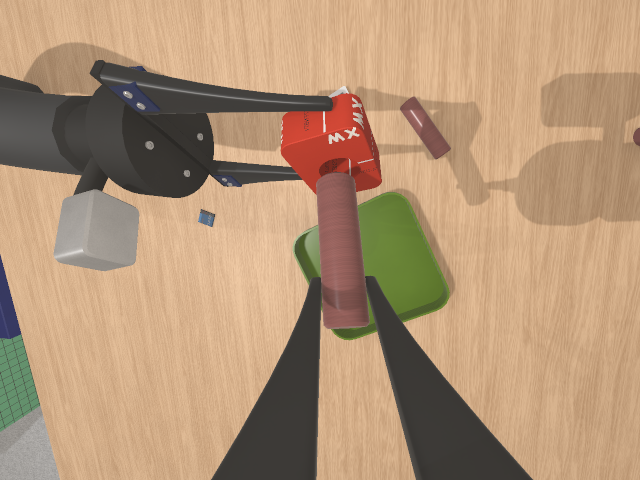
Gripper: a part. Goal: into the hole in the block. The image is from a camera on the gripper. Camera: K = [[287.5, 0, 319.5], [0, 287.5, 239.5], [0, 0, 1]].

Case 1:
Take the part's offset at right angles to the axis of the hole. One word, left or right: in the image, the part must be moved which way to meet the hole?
right

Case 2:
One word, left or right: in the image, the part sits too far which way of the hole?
left

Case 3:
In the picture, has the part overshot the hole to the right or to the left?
It has overshot to the left.

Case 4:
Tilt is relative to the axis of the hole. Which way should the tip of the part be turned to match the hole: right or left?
Right
